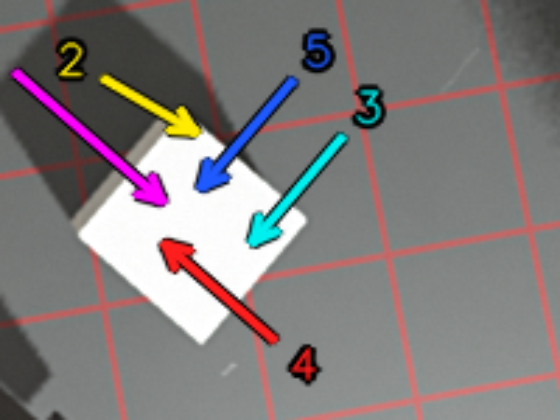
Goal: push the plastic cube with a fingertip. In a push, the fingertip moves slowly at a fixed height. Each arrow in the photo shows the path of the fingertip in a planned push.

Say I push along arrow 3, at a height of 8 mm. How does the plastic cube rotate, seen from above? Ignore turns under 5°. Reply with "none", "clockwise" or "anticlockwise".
clockwise
